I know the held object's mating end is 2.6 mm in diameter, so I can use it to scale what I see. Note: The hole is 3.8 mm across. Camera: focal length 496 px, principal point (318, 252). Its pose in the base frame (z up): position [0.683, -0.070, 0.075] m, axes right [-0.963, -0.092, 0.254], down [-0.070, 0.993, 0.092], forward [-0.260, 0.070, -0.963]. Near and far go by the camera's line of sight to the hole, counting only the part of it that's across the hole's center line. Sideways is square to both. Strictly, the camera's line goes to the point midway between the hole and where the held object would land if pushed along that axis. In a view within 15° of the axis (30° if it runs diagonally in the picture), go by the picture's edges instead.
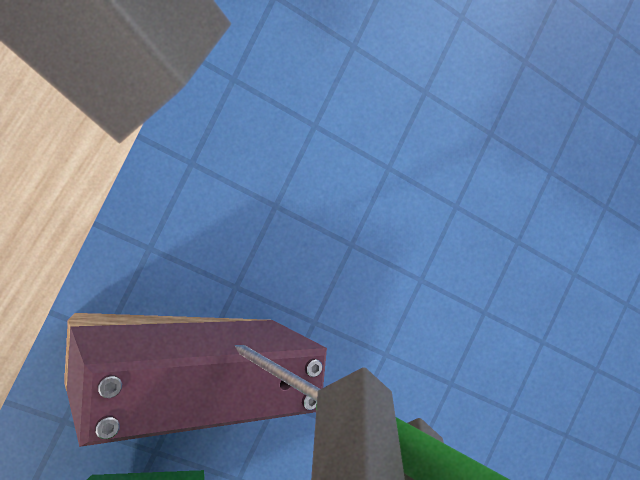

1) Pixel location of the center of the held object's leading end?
(235, 345)

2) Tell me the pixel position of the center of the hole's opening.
(286, 383)

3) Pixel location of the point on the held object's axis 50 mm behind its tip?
(372, 427)

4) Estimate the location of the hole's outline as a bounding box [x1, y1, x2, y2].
[280, 377, 292, 390]

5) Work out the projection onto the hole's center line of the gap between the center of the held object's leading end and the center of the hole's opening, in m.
0.002 m

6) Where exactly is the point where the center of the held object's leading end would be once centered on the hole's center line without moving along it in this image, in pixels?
(288, 385)

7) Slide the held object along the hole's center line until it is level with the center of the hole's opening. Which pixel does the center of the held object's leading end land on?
(233, 343)

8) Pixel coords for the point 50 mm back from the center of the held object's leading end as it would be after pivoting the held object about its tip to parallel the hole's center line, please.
(339, 421)

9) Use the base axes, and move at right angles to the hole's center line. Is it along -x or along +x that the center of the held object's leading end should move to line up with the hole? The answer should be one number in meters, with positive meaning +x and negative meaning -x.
-0.016

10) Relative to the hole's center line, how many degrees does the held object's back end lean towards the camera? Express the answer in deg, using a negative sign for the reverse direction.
-9.2

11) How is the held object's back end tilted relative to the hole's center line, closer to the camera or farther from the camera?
farther

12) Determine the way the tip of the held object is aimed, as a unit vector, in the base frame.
[0.43, -0.05, -0.90]

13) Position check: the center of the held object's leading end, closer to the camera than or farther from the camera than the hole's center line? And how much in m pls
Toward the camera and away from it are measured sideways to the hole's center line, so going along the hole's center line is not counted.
closer, 0.021 m

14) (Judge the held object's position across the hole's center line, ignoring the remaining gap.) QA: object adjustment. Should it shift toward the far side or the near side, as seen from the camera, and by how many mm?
Far side, 21 mm

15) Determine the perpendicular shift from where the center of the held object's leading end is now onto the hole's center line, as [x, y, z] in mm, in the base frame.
[-16.4, 12.5, -4.8]

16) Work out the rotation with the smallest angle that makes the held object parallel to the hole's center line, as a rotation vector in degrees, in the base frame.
[3, 9, 1]
